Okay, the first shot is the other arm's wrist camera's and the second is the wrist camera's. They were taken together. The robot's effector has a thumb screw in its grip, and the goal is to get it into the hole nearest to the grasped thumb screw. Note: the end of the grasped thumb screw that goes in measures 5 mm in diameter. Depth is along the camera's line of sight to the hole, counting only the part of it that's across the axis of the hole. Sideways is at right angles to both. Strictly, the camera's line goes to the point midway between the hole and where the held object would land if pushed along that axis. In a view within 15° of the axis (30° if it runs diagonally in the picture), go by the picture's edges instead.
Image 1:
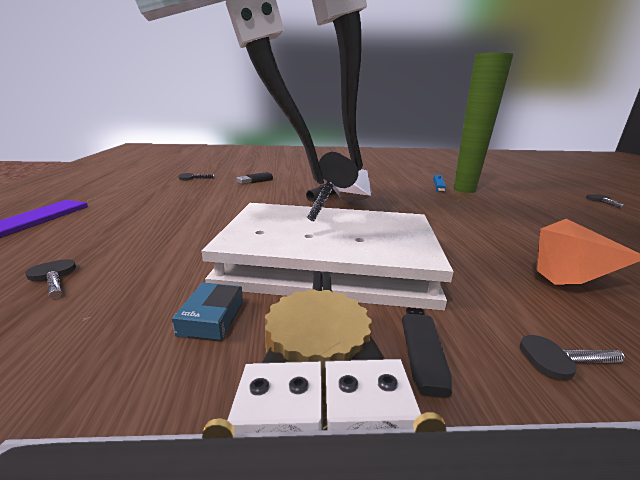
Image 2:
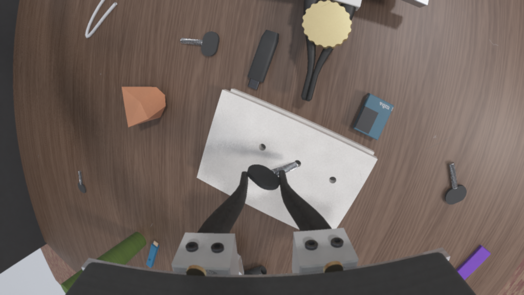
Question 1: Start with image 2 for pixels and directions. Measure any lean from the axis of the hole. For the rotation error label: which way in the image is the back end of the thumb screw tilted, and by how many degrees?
Left, 26°
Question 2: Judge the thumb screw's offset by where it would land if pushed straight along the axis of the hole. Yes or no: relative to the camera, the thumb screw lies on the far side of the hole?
No
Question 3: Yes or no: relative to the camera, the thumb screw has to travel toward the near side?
No
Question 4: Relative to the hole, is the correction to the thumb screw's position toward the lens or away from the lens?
Away from the lens
